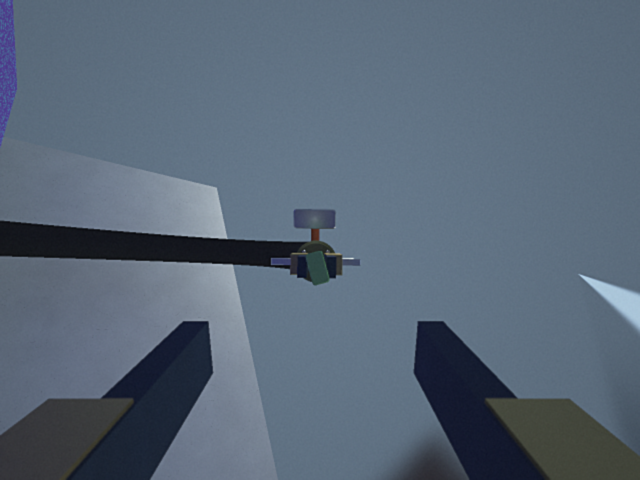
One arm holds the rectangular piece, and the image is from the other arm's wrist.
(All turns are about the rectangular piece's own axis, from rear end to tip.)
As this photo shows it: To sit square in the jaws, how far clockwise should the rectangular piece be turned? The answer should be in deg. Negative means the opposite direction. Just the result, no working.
16

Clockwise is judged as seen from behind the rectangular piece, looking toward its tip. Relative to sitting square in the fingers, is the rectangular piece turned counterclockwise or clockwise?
Clockwise

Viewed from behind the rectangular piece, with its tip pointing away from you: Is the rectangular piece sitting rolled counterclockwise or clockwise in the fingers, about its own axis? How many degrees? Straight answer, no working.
Clockwise, 16 degrees
